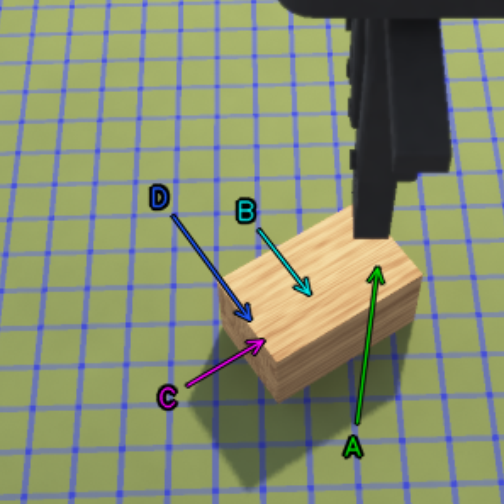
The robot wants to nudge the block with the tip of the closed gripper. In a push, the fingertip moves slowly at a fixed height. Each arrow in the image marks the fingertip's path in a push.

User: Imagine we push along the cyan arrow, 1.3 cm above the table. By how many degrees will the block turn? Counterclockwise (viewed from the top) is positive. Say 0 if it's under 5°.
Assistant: 0
